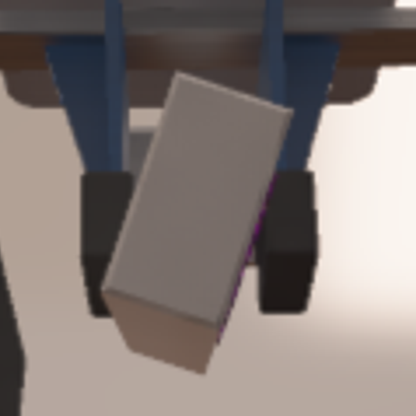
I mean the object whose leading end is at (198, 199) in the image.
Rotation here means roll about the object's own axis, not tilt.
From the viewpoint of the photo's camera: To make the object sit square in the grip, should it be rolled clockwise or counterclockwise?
counterclockwise

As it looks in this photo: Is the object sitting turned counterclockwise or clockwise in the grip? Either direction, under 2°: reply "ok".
clockwise
